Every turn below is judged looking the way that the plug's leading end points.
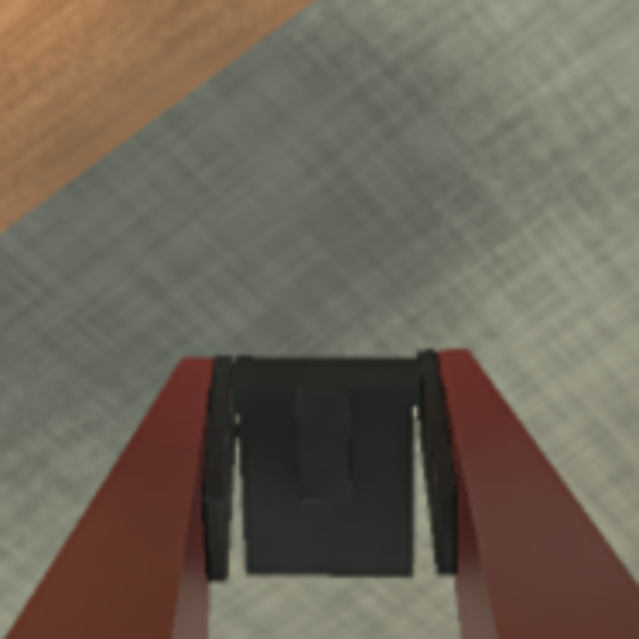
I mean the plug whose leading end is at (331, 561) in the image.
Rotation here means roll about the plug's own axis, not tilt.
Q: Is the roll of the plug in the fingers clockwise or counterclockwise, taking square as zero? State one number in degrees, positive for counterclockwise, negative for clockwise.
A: -4.7
